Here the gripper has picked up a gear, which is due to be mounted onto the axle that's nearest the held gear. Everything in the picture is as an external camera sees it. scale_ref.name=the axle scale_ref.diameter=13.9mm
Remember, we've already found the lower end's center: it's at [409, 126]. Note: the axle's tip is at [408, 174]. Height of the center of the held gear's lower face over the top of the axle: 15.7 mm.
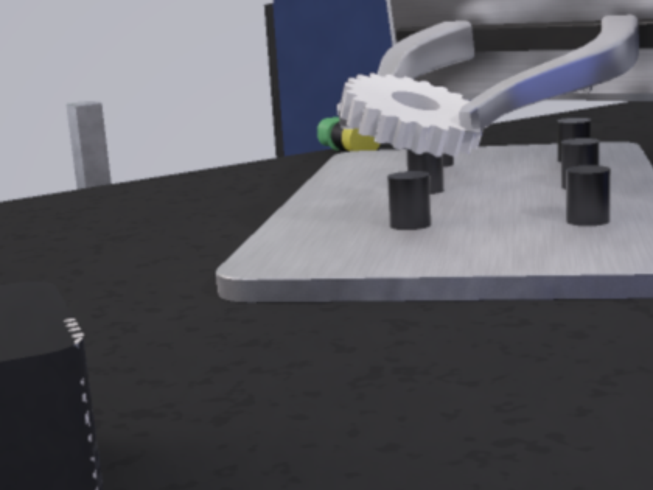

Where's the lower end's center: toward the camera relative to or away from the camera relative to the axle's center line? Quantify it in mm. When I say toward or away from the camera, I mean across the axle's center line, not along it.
Hard to tell from this view: probably between 2.0 mm toward and 10.0 mm away. A closer look or another angle would help.
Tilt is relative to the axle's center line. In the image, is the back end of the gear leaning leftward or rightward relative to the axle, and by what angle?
Rightward, 16°
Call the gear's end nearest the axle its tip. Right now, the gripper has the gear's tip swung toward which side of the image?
Left
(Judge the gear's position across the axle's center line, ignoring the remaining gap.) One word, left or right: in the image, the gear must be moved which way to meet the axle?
left
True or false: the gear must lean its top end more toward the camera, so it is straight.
False
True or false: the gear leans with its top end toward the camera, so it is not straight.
True
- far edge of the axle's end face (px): [408, 171]
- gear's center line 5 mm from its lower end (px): [412, 112]
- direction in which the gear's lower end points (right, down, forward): [-0.21, 0.86, 0.46]
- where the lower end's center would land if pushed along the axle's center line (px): [411, 174]
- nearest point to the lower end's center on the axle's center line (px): [406, 127]
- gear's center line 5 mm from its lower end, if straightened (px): [408, 111]
